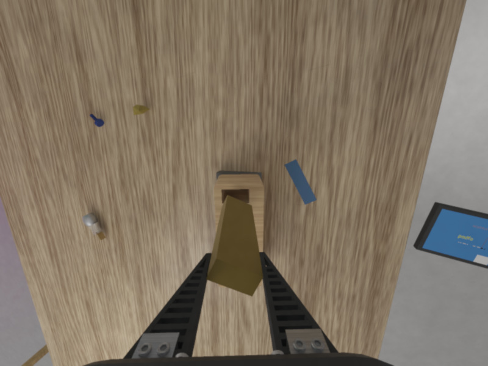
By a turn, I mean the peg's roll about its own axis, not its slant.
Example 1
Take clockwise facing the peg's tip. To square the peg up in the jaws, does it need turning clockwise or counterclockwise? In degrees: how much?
25° clockwise

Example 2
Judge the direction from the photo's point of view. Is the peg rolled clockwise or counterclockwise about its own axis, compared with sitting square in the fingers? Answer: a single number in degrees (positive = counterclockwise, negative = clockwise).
-25

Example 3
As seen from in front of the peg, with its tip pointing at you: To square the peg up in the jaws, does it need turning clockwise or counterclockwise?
Clockwise

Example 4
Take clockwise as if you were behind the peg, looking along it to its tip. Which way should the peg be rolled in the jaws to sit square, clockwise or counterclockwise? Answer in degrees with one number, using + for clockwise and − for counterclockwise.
-25
